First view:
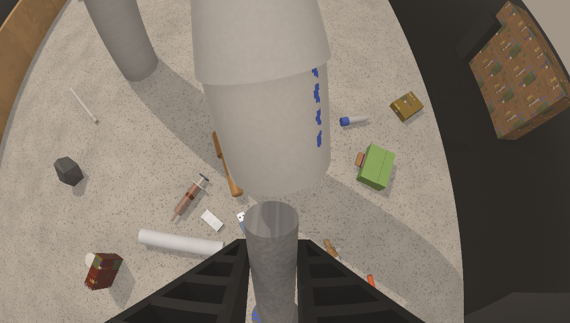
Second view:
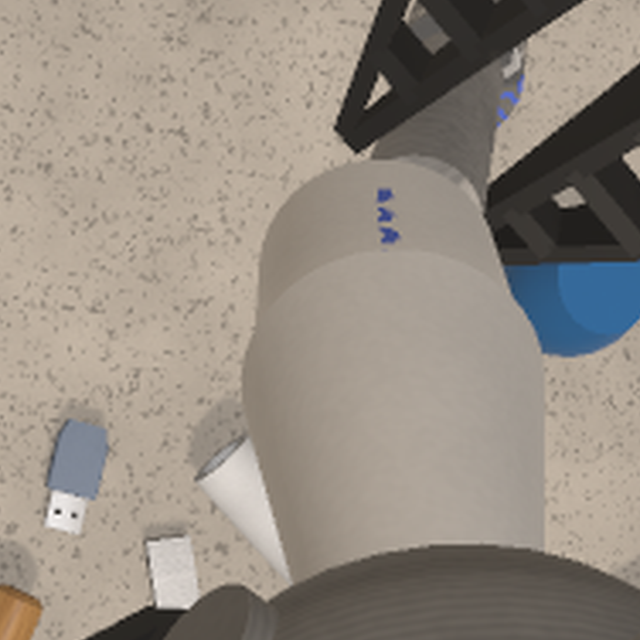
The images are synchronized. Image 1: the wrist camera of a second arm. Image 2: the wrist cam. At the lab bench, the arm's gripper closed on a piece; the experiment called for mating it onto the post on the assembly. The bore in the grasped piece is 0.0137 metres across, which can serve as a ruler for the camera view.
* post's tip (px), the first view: (271, 217)
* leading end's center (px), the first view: (279, 160)
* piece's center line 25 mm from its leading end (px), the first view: (258, 39)
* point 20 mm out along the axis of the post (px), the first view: (268, 141)
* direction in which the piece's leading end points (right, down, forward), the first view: [0.12, 0.79, 0.60]
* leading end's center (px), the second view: (378, 269)
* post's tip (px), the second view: (416, 217)
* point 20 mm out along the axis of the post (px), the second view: (393, 304)
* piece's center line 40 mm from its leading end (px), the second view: (413, 534)
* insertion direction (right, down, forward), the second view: [0.01, -0.35, 0.94]
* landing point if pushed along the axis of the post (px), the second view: (397, 207)
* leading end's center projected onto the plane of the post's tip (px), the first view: (279, 215)
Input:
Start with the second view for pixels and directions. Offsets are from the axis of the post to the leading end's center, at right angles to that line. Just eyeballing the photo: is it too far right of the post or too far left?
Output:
It's too far left.
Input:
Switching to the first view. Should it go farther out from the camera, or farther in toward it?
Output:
Farther in toward the camera, 0.7 mm.
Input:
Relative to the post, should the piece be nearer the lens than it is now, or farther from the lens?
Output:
Nearer
